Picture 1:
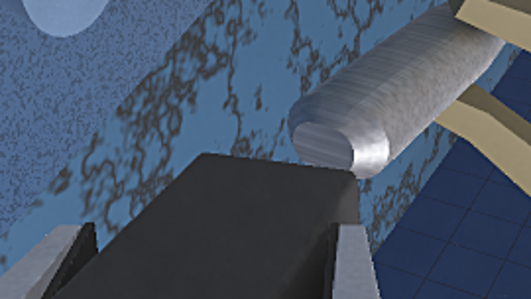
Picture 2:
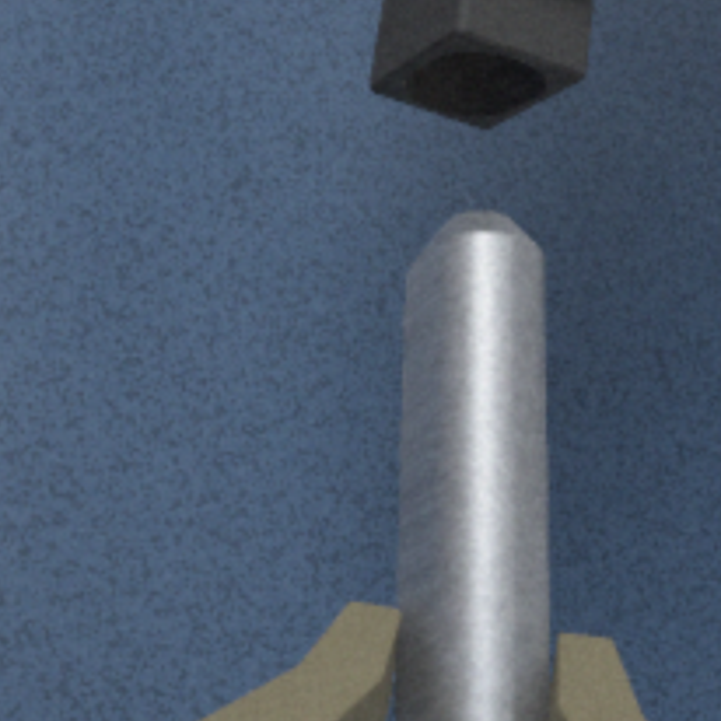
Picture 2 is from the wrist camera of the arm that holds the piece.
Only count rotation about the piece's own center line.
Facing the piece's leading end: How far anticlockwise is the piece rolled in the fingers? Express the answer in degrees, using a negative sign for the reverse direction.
+24

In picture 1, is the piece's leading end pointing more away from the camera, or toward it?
toward

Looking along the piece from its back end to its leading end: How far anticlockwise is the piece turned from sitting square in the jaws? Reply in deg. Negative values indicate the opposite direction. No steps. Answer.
-24

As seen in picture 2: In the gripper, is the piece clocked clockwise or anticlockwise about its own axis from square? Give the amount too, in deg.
24° clockwise

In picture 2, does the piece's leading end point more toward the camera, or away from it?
away

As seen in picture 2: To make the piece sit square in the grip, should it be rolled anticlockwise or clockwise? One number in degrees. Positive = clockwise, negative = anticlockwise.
-24
